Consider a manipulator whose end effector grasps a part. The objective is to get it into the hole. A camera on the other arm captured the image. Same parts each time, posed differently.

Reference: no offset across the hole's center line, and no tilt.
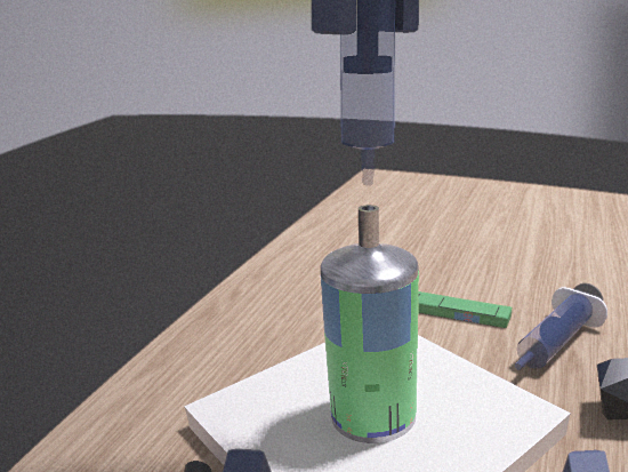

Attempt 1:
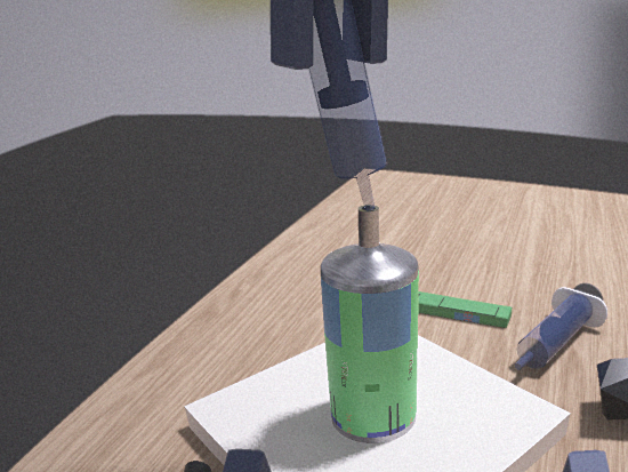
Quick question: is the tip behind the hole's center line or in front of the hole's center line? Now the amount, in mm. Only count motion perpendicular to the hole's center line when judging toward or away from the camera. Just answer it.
1.9 mm in front
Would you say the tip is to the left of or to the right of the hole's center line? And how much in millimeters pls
0.7 mm right
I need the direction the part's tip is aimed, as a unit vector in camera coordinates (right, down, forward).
[0.18, 0.86, 0.48]

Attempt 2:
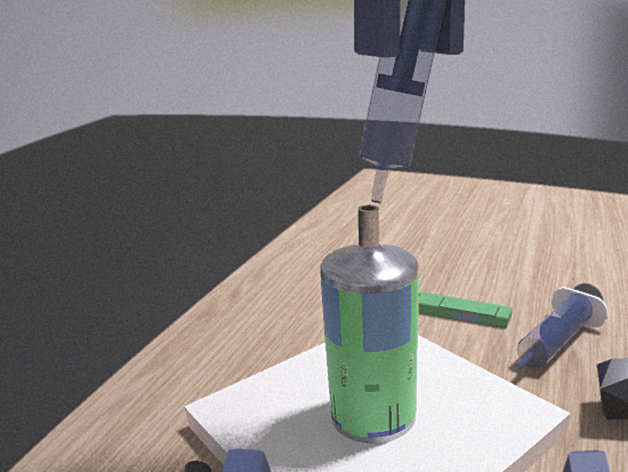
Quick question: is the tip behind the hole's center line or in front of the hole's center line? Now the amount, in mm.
0.5 mm in front
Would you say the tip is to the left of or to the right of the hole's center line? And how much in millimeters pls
3.4 mm right
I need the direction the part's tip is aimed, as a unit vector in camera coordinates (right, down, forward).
[-0.21, 0.93, 0.29]

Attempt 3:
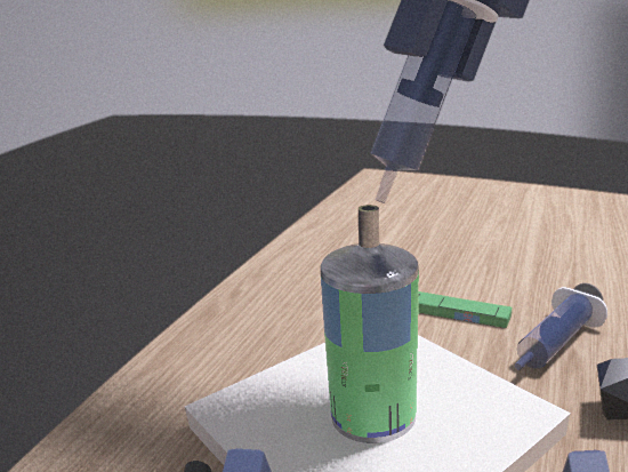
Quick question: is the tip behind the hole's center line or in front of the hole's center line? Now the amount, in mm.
5.6 mm behind
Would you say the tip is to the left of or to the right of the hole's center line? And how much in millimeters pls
5.1 mm right
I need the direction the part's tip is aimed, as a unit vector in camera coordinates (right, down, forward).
[-0.35, 0.92, 0.16]

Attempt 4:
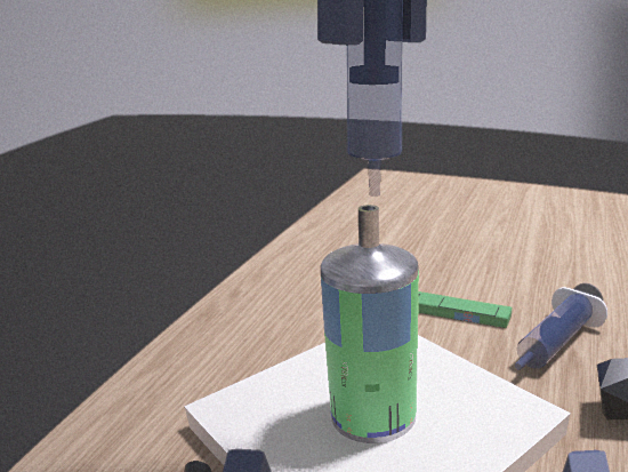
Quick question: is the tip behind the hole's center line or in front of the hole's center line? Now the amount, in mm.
3.4 mm in front
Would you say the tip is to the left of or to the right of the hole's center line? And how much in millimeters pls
2.8 mm right
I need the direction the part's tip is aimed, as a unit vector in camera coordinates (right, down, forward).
[-0.02, 0.91, 0.41]

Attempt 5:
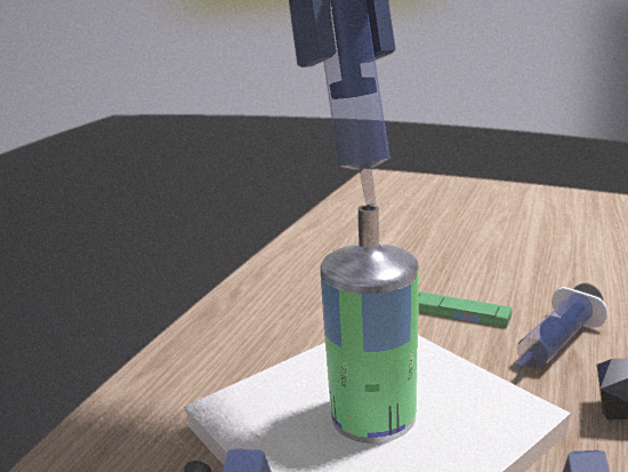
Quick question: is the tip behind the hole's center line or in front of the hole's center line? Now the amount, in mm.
0.8 mm behind
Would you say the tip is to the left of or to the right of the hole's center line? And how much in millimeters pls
1.2 mm right
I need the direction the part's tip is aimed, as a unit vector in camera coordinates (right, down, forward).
[0.14, 0.97, 0.19]

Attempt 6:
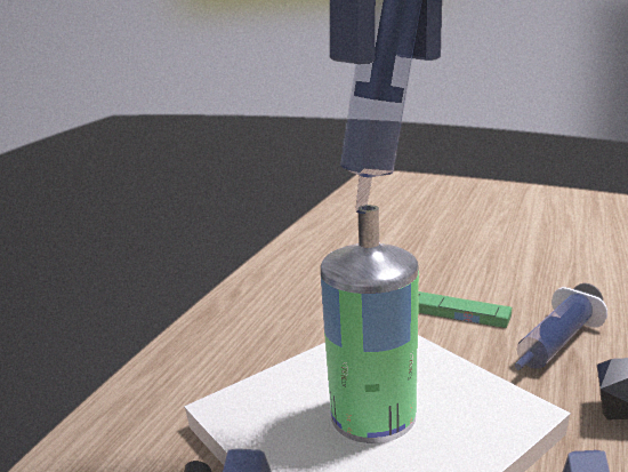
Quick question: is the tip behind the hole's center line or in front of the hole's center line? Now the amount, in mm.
6.5 mm in front
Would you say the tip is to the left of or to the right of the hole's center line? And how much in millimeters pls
3.4 mm left
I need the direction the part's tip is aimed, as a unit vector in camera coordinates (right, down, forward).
[-0.17, 0.94, 0.31]

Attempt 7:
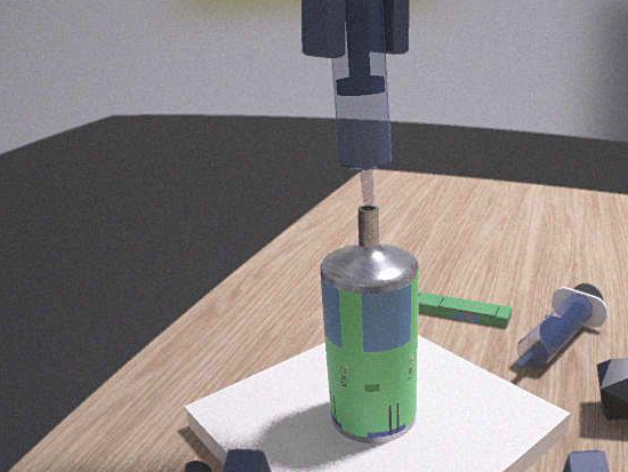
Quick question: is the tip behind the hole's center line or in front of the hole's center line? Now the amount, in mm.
0.1 mm in front
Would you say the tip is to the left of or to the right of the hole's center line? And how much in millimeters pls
0.2 mm right
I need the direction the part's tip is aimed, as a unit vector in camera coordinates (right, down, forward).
[0.04, 0.92, 0.40]
